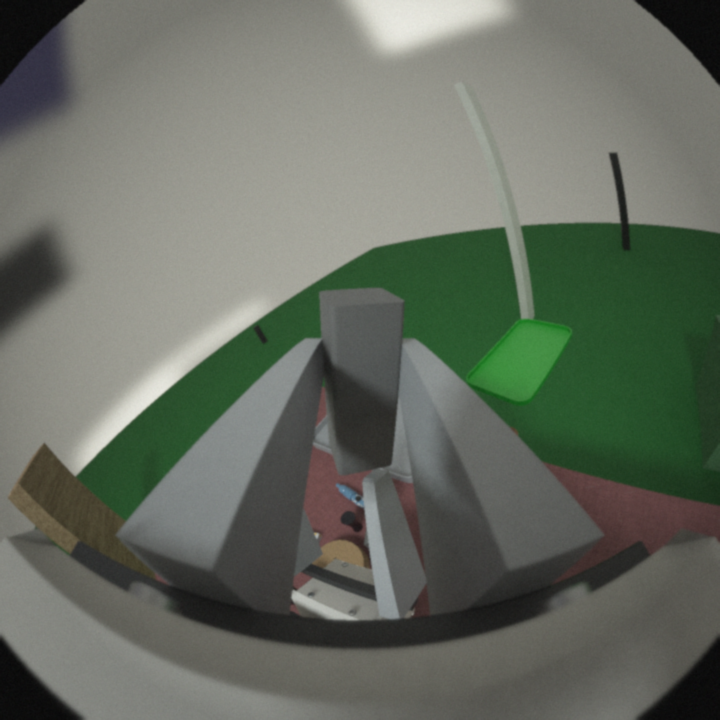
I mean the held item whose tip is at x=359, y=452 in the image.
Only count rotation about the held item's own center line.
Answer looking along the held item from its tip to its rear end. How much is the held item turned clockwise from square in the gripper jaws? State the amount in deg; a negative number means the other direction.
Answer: 16
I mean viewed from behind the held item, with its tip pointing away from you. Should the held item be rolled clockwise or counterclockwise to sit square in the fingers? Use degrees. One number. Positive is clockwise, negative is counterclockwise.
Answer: 16
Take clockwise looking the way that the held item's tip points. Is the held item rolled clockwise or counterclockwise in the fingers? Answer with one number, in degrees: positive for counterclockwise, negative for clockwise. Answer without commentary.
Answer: 16
